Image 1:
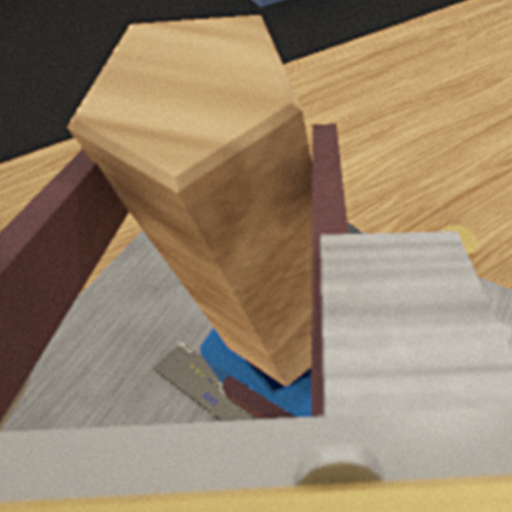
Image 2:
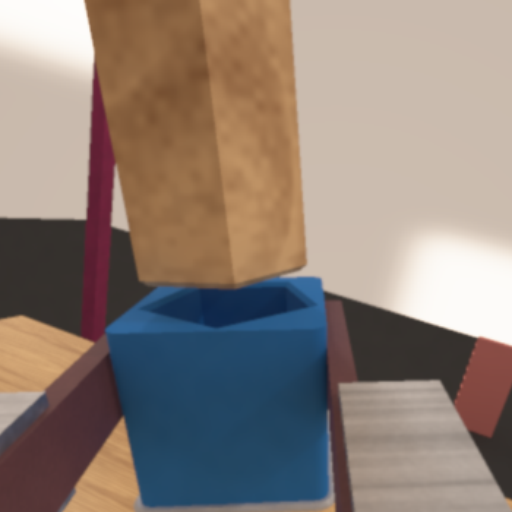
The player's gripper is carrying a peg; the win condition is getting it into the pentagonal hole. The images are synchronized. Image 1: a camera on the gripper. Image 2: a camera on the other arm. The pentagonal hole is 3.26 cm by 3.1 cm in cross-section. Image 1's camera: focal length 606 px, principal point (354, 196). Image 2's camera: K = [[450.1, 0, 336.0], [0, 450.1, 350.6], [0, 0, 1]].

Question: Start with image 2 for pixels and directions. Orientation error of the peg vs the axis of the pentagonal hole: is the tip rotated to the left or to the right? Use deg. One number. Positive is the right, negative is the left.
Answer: +2

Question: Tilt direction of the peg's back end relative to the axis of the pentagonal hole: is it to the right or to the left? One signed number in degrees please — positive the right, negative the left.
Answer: -2

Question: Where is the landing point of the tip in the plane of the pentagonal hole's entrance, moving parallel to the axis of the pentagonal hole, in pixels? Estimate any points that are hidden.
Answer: (228, 299)

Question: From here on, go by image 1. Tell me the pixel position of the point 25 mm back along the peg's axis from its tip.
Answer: (272, 293)

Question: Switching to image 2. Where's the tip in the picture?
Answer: (225, 273)

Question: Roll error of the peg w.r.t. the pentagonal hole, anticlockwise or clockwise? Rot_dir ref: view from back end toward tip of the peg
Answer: anticlockwise

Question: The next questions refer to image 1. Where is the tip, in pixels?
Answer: (287, 327)

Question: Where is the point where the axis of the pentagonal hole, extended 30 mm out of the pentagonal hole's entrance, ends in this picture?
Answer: (279, 288)

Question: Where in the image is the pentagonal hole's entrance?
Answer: (290, 330)

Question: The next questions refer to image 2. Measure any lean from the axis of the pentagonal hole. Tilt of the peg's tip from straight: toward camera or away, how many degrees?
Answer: Toward, 2°

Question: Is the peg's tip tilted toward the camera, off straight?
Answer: Yes.

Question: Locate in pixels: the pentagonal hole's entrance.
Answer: (233, 299)

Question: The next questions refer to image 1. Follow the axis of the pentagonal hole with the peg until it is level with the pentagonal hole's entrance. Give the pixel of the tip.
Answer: (288, 333)

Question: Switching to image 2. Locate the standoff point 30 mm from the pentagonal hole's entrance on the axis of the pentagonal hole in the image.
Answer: (218, 138)
